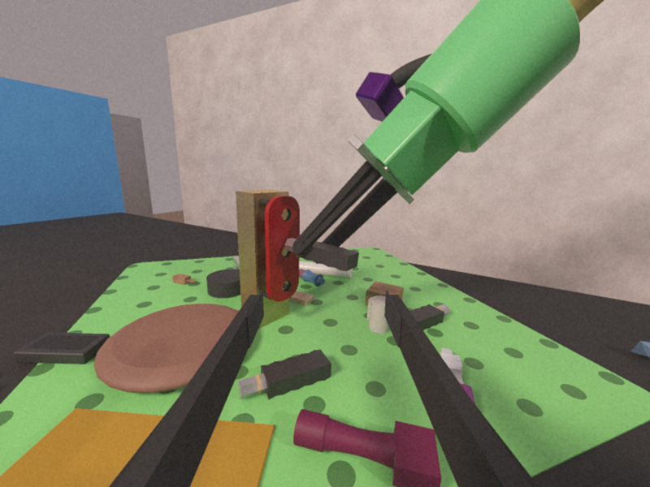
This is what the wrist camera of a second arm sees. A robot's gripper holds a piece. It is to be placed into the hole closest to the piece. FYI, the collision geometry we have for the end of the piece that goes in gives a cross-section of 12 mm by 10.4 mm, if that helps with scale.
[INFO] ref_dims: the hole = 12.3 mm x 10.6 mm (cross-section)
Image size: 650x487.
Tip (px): (288, 243)
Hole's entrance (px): (287, 251)
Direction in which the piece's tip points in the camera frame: [-0.83, -0.21, 0.52]
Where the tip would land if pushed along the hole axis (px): (286, 243)
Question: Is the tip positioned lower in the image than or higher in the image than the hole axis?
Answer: Higher
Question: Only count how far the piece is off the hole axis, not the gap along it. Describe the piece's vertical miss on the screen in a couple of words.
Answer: Too far up
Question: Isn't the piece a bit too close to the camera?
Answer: Yes
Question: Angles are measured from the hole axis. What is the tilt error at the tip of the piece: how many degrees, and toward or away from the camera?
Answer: 7° toward the camera
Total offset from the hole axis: 8 mm
